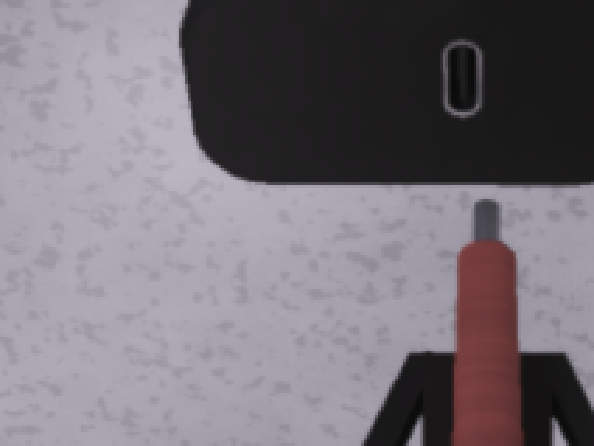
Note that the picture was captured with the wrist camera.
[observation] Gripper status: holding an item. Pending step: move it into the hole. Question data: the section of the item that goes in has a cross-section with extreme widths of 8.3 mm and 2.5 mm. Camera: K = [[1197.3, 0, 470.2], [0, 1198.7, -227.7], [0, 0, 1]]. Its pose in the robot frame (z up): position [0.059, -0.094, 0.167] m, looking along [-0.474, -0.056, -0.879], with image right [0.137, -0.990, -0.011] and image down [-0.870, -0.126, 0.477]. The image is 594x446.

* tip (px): (486, 228)
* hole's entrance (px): (462, 78)
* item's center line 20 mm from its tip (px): (487, 439)
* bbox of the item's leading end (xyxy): [472, 197, 500, 259]
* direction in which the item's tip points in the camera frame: [0.01, -0.48, 0.88]
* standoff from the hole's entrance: 9.5 mm
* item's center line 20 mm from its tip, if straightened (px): (486, 439)
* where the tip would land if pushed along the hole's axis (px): (486, 150)
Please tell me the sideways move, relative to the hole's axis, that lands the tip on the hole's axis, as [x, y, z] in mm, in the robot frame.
[9.0, 3.6, 0.0]
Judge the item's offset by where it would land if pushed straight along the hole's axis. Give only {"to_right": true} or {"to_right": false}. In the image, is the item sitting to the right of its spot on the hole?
{"to_right": true}
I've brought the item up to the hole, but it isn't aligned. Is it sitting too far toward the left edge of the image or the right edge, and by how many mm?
The right edge, 2.4 mm
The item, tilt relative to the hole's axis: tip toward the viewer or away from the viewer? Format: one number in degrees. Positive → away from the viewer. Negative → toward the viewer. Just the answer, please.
-0.2
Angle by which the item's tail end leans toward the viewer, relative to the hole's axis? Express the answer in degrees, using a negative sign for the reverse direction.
-0.2
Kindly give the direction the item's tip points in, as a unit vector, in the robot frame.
[0.00, 0.00, -1.00]
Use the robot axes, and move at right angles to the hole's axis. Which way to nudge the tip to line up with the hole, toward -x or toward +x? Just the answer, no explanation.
+x
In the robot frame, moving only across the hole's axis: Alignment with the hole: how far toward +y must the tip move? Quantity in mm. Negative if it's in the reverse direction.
3.6
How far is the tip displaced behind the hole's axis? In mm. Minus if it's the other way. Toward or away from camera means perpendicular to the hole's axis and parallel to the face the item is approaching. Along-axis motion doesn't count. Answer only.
9.4
